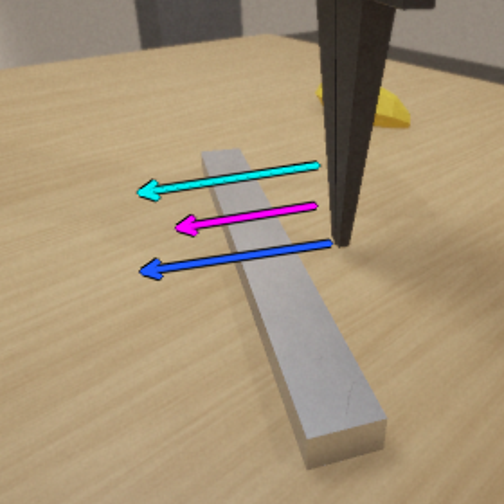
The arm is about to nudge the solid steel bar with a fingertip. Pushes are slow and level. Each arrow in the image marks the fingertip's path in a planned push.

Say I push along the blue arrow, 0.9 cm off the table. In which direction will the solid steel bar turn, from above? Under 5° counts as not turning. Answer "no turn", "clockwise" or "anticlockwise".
clockwise
